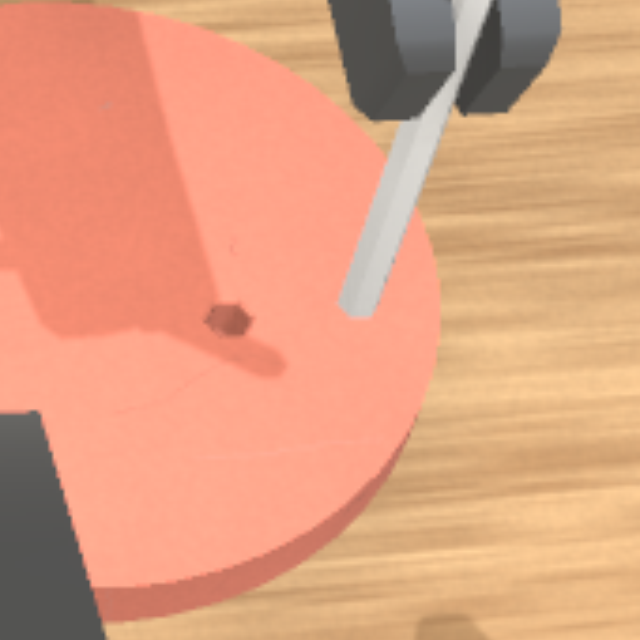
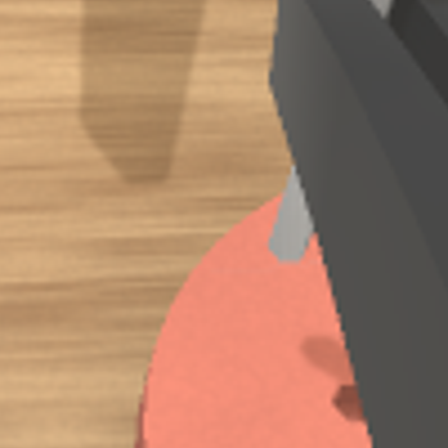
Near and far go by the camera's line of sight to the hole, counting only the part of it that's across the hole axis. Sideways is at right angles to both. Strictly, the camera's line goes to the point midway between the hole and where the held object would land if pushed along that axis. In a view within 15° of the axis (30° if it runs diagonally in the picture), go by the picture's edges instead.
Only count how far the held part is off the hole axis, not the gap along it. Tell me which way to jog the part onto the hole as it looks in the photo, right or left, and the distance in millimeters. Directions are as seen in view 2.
Right, 9.6 millimeters

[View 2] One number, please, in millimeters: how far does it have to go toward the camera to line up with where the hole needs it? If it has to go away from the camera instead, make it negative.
+3.6 mm

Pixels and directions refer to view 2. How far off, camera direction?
3.6 mm too far from the camera.
